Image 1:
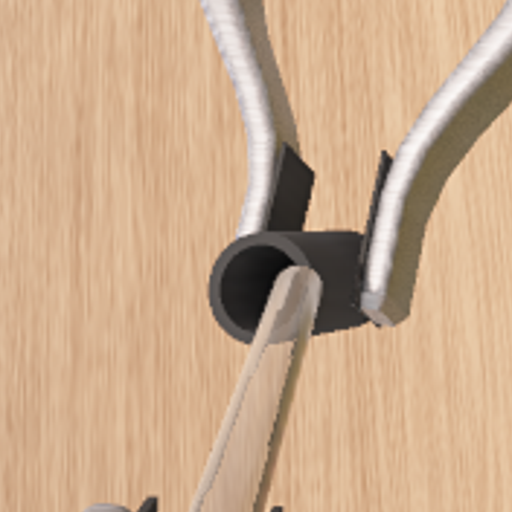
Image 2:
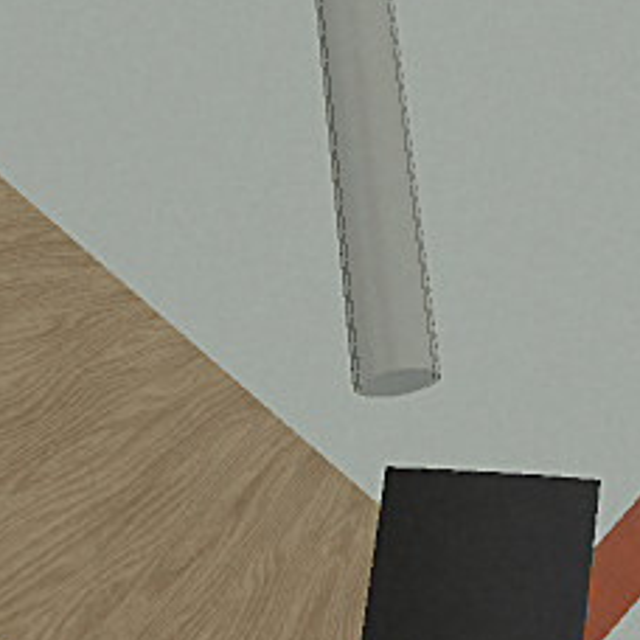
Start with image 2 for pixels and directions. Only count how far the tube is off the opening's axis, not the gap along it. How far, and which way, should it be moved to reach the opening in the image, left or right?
8.3 mm right
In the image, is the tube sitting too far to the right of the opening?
No
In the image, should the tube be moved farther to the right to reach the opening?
Yes
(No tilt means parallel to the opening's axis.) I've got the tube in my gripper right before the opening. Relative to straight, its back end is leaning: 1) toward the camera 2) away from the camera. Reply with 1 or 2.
2
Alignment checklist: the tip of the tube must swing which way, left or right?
left
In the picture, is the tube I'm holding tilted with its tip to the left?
No
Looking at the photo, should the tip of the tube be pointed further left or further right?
It should be pointed further left.
